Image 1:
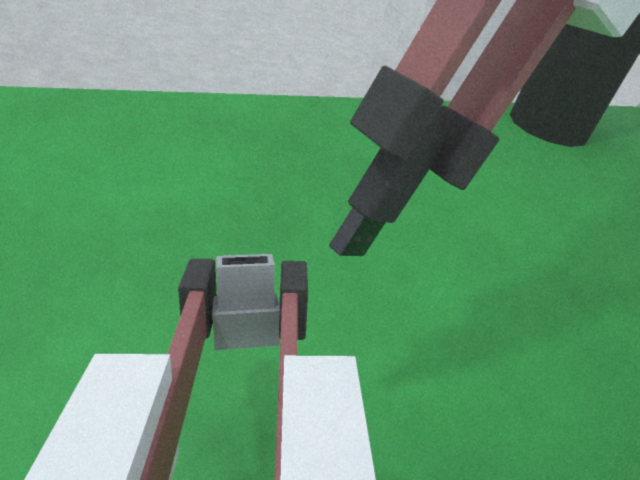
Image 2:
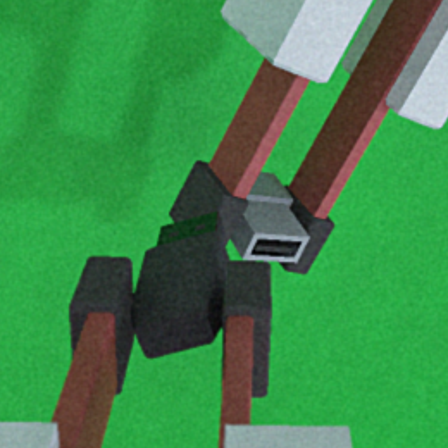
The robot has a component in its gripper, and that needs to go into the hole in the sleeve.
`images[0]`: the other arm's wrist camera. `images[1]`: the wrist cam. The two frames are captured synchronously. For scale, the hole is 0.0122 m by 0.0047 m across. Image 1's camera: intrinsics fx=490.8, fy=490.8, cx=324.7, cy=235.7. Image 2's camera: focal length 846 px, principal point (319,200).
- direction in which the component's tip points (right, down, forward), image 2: [-0.06, -0.42, 0.91]
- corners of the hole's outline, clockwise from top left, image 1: (221,257), (267,255), (269,263), (221,265)
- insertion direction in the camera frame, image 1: [-0.04, 0.93, 0.36]
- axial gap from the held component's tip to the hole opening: 4.5 mm
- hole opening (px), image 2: (276,248)

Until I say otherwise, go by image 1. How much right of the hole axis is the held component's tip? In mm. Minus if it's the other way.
26.5

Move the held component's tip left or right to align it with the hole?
left

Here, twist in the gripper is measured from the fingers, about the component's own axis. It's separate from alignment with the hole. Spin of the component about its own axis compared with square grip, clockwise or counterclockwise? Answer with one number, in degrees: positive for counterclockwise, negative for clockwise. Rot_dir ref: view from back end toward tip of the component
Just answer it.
18.7
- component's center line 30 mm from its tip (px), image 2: (179,308)

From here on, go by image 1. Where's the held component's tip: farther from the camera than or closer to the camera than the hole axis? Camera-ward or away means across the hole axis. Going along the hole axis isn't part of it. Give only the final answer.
closer
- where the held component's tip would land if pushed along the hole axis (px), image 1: (345,267)
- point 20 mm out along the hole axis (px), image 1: (243,187)
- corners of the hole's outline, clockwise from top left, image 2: (257,238), (302,241), (294,257), (249,255)
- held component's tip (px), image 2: (192,227)
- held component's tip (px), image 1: (346,251)
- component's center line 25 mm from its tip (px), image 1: (399,169)
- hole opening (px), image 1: (245,260)
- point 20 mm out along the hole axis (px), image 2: (316,308)

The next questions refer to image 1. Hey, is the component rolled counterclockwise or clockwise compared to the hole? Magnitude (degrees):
counterclockwise, 37.9 degrees

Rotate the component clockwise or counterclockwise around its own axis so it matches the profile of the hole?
clockwise
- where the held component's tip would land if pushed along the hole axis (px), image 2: (185,214)

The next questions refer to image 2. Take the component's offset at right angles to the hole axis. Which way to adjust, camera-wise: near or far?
Far.

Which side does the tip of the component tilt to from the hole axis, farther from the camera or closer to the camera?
farther

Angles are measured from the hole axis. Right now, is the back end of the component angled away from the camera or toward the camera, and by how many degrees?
Toward the camera, 23.4 degrees

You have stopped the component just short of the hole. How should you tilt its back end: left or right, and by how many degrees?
Right, 15.4°
